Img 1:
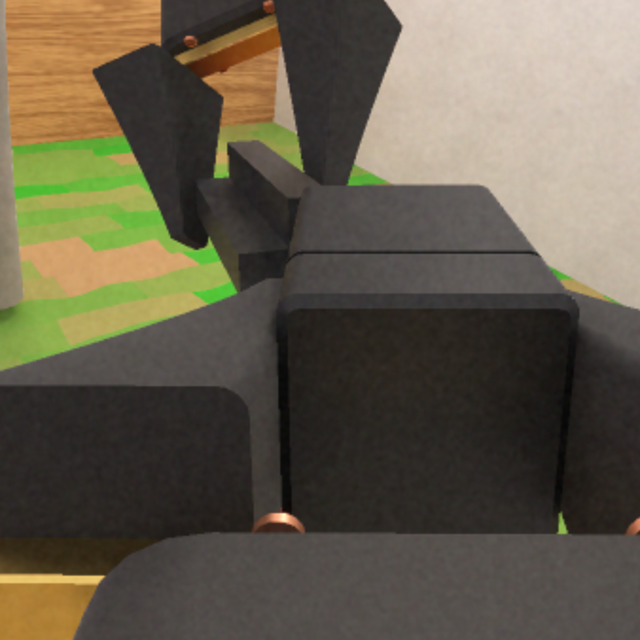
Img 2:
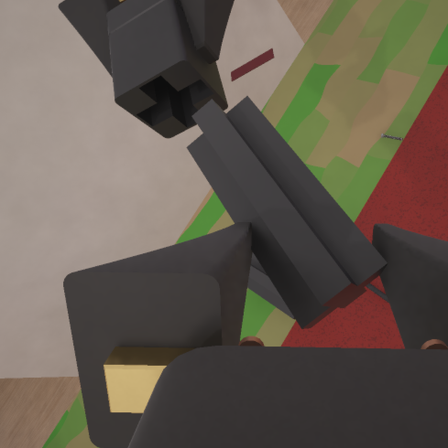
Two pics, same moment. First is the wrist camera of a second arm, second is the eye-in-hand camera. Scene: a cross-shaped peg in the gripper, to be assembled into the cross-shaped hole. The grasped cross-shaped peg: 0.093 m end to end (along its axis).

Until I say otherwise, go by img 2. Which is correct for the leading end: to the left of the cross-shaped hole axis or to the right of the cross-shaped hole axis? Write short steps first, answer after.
Leading end at x=222, y=127, cross-shaped hole at x=175, y=104
Gap along the axis ≈ 20.9 mm
Pushed straight in, it lands at x=213, y=93
Its miss has a component of 39.9 px to the right
Scale that way ≈ 2.09 px/mm
Offset = 39.9 / 2.09 = 19.1 mm
Answer: Right
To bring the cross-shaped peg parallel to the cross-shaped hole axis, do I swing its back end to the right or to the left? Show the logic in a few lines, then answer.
Leading end at x=222, y=127
50 mm back along its center line: x=280, y=206
If it were straight, that would be at x=247, y=224
The difference has a component of 34.9 px to the right
At about 2.48 px/mm, that's 34.9 / 2.48 = 14.1 mm
Its back end leans asin(14.1 / 50) = 16° that way, so its leading end points to the left
Answer: Left
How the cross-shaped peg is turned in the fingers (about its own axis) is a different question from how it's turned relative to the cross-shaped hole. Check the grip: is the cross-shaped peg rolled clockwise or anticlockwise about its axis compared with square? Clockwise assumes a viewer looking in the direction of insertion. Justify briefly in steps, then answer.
Across its leading end, its midline runs from x=193, y=152 to x=252, y=102
Square in the fingers, that would run from x=186, y=143 to x=256, y=112
So it's rolled about 24° anticlockwise
Answer: Anticlockwise
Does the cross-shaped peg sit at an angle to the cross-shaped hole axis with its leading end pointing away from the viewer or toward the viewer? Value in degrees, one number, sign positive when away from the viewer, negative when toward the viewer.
6
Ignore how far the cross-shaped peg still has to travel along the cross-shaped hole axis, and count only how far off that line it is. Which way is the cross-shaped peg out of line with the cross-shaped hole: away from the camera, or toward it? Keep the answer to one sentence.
It is out of line toward the camera.
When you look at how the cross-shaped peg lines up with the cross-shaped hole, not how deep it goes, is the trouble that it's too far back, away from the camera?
No
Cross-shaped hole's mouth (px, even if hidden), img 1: x=394, y=275
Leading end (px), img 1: x=313, y=268
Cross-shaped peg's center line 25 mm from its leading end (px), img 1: x=289, y=241
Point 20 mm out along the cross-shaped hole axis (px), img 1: x=388, y=246
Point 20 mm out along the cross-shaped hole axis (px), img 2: x=181, y=136
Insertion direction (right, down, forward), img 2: [-0.27, -0.86, 0.44]
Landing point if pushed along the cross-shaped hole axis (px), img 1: x=309, y=301
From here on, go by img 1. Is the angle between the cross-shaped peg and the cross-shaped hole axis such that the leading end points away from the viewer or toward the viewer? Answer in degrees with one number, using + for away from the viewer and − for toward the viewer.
-1
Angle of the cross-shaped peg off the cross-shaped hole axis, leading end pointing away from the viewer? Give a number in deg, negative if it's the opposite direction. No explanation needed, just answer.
-1
